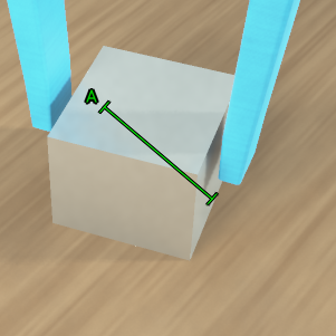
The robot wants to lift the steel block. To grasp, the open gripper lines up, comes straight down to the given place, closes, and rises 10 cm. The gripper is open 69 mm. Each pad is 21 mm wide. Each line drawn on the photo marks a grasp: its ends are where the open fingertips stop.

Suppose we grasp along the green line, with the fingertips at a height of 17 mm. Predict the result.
A finger hits the steel block on the way in.
